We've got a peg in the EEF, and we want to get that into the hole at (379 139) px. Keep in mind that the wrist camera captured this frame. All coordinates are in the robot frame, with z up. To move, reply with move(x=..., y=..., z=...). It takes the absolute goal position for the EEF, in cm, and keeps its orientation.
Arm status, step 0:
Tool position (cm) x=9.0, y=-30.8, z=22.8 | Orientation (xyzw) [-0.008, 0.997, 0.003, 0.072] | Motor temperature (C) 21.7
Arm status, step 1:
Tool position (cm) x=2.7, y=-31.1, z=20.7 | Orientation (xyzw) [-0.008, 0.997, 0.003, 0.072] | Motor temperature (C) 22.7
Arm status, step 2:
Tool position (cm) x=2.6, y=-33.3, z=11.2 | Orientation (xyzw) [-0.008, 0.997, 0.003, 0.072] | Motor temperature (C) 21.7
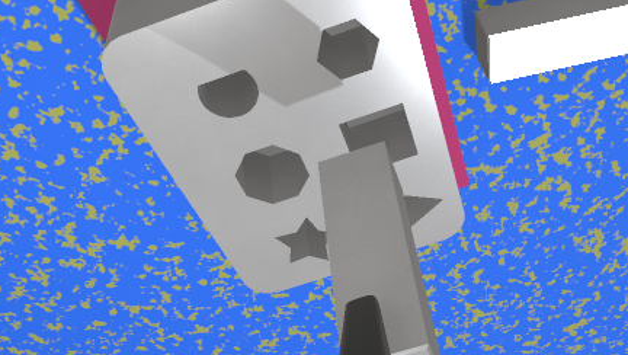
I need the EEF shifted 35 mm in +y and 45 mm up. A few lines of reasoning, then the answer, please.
Now at x=2.6, y=-33.3, z=11.2
Move by x=0.0, y=3.5, z=4.5
x: 2.6 + 0.0 = 2.6
y: -33.3 + 3.5 = -29.8
z: 11.2 + 4.5 = 15.7
Answer: move(x=2.6, y=-29.8, z=15.7)

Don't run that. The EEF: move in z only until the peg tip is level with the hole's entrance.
move(x=2.6, y=-33.3, z=7.6)

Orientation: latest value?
[-0.008, 0.997, 0.003, 0.072]
